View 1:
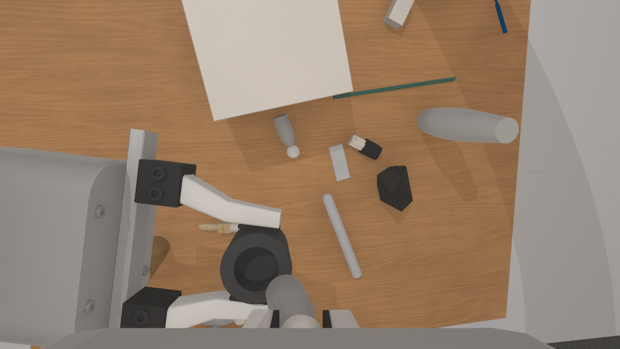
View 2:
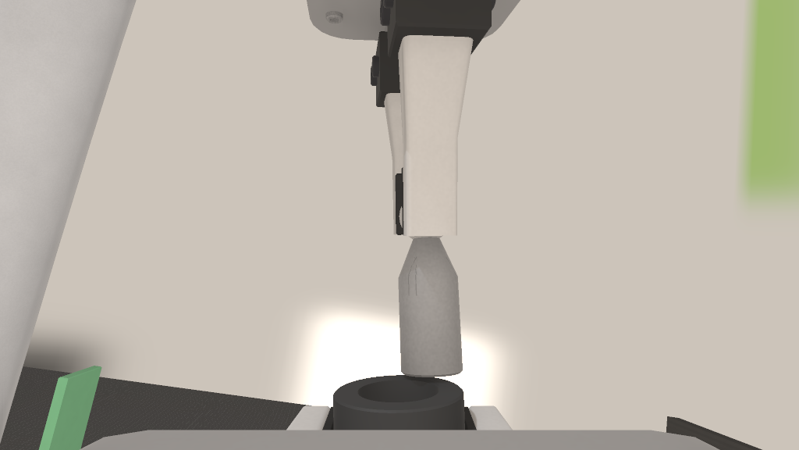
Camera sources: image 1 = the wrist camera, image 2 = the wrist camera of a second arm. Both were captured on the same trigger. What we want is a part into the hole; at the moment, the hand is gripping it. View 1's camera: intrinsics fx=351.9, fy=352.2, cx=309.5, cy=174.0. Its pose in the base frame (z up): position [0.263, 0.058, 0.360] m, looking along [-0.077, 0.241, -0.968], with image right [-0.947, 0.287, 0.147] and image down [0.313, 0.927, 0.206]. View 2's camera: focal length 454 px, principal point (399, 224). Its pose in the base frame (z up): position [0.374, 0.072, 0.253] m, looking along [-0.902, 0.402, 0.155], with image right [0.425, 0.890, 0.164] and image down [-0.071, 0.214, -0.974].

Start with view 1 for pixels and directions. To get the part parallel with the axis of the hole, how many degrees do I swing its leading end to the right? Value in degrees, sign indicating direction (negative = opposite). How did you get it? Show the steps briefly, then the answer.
Leading end at (284, 293)
20 mm back along its center line: (292, 314)
If it were straight, that would be at (287, 314)
The difference has a component of 5.1 px to the right
At about 3.03 px/mm, that's 5.1 / 3.03 = 1.7 mm
Its back end leans asin(1.7 / 20) = 5° that way, so its leading end points to the left
Answer: +5
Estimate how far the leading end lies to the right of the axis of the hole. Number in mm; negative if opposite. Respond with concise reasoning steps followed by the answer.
Leading end at (284, 293), hole at (256, 269)
Gap along the axis ≈ 0.7 mm
Pushed straight in, it lands at (284, 292)
Its miss has a component of 28.9 px to the right
Scale that way ≈ 2.6 px/mm
Offset = 28.9 / 2.6 = 11.1 mm
Answer: +11.1
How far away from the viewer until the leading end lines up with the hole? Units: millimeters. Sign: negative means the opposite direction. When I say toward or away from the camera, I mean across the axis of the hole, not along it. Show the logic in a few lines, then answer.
View 1: leading end at (284, 293), hole at (256, 269)
View 2: leading end at (431, 372), hole at (398, 390)
Let g be the gap along the axis, d the offset away from view 1's camera, and s the offset to the right in view 1
s ≈ 11.1 mm
In view 1 it looks 7.4 mm out along the axis: 0.27 g + 0.95 d - 0.14 s = 7.4
In view 2 it looks 3.8 mm out along the axis: 0.97 g + 0.02 d + 0.26 s = 3.8
Solving: g = 0.8 mm, d = 9.2 mm
Answer: -9.2
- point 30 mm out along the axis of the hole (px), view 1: (251, 297)
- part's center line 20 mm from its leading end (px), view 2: (428, 288)
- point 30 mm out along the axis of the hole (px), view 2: (395, 249)
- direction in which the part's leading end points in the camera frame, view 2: [0.03, 0.98, -0.17]
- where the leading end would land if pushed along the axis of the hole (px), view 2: (431, 375)
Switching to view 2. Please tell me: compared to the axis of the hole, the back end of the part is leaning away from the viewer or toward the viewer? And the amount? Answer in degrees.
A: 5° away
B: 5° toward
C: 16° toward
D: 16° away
A
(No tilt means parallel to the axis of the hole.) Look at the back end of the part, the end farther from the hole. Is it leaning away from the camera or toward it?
Away
